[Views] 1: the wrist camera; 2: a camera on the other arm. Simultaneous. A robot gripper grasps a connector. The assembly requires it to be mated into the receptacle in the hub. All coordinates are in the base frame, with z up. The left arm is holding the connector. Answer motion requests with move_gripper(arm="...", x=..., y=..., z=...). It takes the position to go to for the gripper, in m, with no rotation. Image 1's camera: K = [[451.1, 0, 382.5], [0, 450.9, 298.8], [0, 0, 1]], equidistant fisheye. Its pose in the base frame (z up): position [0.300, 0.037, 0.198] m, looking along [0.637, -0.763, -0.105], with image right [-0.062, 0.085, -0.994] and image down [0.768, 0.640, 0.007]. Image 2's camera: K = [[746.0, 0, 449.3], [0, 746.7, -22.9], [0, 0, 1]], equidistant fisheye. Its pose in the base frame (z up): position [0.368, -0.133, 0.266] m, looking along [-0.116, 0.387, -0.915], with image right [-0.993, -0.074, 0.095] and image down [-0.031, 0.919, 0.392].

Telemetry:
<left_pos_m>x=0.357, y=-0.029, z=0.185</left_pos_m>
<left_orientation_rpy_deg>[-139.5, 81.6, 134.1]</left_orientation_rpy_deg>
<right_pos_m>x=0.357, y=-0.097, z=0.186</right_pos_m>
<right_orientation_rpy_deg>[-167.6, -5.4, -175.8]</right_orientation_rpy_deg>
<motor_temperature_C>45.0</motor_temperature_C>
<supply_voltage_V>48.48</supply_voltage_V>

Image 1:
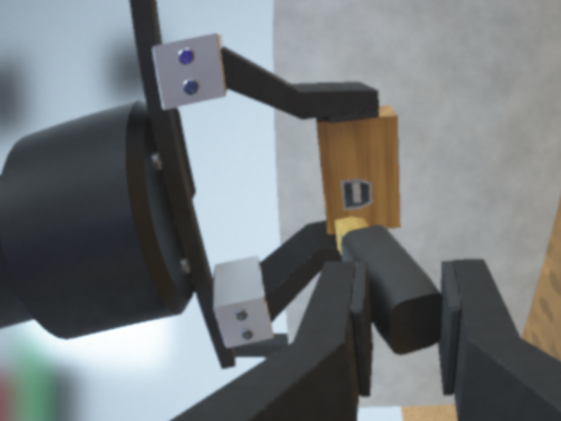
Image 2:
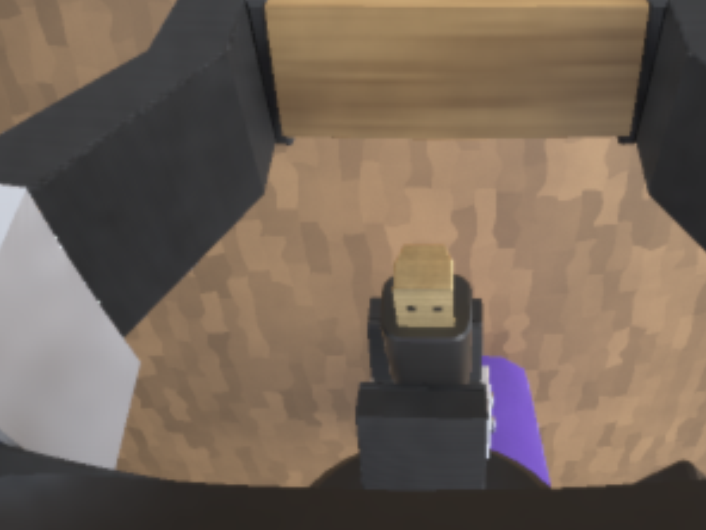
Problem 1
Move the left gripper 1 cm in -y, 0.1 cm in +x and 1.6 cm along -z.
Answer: move_gripper(arm="left", x=0.358, y=-0.039, z=0.169)

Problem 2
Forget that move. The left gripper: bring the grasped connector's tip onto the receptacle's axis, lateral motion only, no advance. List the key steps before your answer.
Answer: Now at x=0.357, y=-0.029, z=0.185
Move by x=0.001, y=0.000, z=-0.004
x: 0.357 + 0.001 = 0.358
y: -0.029 + 0.000 = -0.029
z: 0.185 - 0.004 = 0.181
=> move_gripper(arm="left", x=0.358, y=-0.029, z=0.181)
